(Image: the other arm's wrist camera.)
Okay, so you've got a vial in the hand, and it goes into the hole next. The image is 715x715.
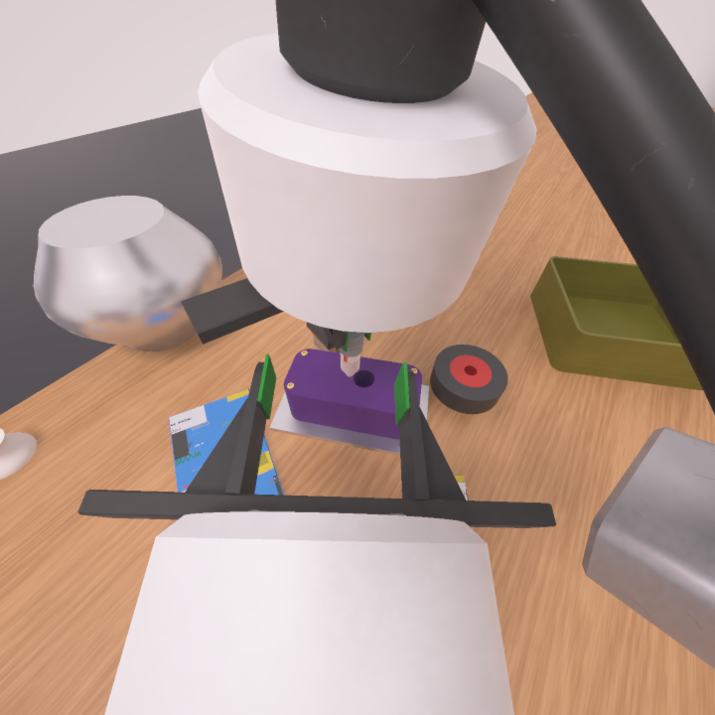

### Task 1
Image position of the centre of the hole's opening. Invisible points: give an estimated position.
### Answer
(364, 378)
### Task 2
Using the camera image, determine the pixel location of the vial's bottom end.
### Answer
(349, 375)
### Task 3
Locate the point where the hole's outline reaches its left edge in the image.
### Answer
(353, 378)
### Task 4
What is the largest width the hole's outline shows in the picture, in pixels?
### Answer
22 px
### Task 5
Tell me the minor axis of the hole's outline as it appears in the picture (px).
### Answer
17 px
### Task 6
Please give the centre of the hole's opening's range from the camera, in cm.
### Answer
20.0 cm
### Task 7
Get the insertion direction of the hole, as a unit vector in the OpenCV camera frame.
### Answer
[-0.01, 0.66, 0.76]
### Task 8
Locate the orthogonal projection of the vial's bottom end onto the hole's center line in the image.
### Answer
(364, 369)
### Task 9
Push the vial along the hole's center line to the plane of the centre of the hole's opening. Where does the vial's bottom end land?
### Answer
(349, 384)
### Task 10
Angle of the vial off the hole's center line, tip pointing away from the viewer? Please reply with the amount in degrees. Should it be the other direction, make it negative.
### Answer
5
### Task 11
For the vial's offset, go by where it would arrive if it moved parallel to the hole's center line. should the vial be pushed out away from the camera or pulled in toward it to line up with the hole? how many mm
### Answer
pushed out away from the camera, 4.3 mm
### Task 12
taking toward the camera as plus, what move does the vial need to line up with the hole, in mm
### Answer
-4.3 mm
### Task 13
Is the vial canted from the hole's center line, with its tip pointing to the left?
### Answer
Yes
